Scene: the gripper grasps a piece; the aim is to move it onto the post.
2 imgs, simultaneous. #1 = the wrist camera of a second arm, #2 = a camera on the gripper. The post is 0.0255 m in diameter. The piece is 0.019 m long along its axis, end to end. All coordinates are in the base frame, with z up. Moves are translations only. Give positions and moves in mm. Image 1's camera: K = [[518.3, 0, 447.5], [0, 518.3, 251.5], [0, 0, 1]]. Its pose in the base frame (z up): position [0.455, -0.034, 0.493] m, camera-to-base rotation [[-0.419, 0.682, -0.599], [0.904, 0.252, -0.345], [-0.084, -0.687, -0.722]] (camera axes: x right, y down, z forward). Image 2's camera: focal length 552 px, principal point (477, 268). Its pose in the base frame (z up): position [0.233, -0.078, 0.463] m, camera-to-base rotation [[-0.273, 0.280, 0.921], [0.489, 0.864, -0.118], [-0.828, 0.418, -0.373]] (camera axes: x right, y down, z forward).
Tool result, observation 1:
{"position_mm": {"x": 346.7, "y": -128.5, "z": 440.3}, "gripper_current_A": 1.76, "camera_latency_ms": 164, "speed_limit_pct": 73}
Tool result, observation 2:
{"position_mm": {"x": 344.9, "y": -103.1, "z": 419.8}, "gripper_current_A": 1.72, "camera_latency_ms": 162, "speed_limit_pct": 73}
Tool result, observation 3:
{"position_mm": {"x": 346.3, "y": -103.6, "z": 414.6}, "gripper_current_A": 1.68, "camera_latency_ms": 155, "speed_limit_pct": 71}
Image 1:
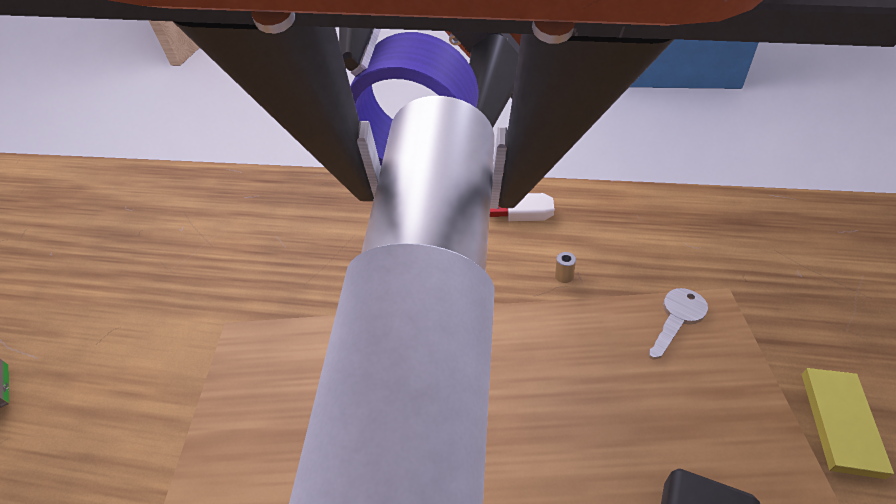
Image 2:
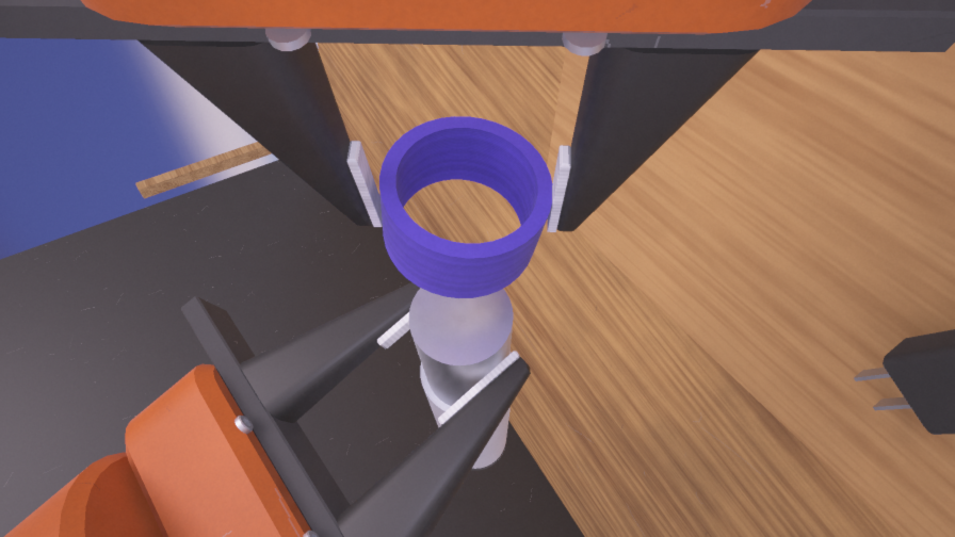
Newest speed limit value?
71%
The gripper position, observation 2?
{"x": 344.9, "y": -103.1, "z": 419.8}
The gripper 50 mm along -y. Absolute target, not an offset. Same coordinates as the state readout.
{"x": 346.3, "y": -153.6, "z": 414.6}
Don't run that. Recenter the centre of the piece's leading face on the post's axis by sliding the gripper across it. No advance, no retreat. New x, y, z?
{"x": 343.5, "y": -91.0, "z": 423.4}
